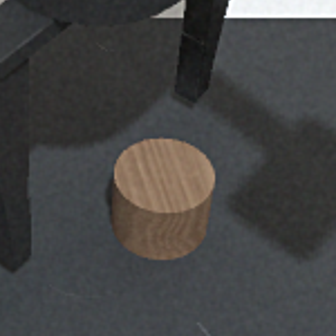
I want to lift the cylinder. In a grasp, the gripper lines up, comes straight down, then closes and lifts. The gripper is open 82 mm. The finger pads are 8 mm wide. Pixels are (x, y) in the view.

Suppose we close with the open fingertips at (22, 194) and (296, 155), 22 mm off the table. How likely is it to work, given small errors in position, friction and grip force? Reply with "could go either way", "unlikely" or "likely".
could go either way
